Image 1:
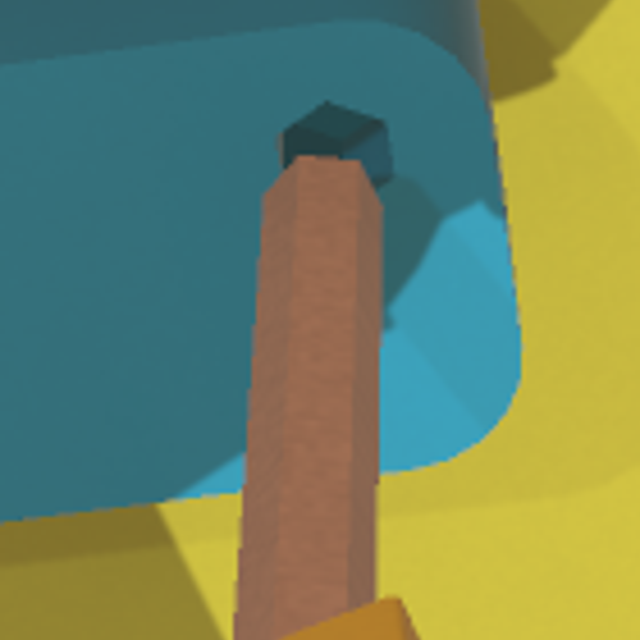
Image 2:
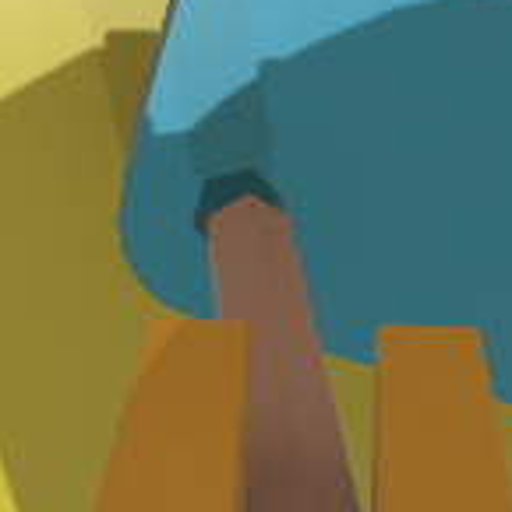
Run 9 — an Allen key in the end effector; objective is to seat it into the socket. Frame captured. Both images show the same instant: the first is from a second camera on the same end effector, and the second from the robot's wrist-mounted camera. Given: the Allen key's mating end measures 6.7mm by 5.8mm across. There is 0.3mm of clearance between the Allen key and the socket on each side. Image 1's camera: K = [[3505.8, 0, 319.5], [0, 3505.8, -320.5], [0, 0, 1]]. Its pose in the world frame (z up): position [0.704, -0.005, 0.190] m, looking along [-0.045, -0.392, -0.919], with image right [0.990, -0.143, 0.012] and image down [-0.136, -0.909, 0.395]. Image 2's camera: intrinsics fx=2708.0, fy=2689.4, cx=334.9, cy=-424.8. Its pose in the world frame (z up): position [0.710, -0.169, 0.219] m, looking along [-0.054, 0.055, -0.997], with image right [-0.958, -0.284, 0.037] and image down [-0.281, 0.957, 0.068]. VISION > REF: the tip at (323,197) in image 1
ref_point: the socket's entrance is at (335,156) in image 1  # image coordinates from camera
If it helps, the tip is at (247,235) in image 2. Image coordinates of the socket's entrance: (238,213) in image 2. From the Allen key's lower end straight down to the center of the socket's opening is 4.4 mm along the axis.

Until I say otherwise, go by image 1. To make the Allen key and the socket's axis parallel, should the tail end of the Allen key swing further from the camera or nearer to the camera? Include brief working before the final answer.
If it were straight, the Allen key would be seen about 32° from end-on
It's seen about 34° from end-on
Its tail end leans 34 - 32 = 2° further from the camera, so its tip points nearer to the camera
Answer: Nearer
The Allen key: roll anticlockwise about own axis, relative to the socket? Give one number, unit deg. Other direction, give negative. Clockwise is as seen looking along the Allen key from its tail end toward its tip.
15
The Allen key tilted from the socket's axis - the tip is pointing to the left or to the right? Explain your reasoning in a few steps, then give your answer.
Tip at (323,197)
30 mm back along its center line: (308,547)
If it were straight, that would be at (331,527)
The difference has a component of 24.0 px to the left
At about 20.74 px/mm, that's 24.0 / 20.74 = 1.2 mm
Its tail end leans asin(1.2 / 30) = 2° that way, so its tip points to the right
Answer: Right
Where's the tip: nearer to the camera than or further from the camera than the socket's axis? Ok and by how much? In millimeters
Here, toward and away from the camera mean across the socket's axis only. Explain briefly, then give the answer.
Image 1: tip at (323,197), socket at (335,156)
Image 2: tip at (247,235), socket at (238,213)
Let g be the gap along the axis, d the offset away from image 1's camera, and s the offset to the right in image 1
s ≈ -0.7 mm
In image 1 it looks 2.2 mm out along the axis: 0.52 g + 0.86 d = 2.2
In image 2 it looks 1.6 mm out along the axis: 0.3 g - 0.88 d - 0.38 s = 1.6
Solving: g = 4.3 mm, d = 0.0 mm
Answer: 0.0 mm
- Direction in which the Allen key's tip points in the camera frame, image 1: [0.03, -0.43, 0.90]
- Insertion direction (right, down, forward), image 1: [-0.01, -0.39, 0.92]
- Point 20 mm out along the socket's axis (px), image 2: (239,301)
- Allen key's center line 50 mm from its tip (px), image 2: (297,494)
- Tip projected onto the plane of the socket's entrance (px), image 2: (247,217)
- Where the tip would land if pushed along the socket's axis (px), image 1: (322,156)
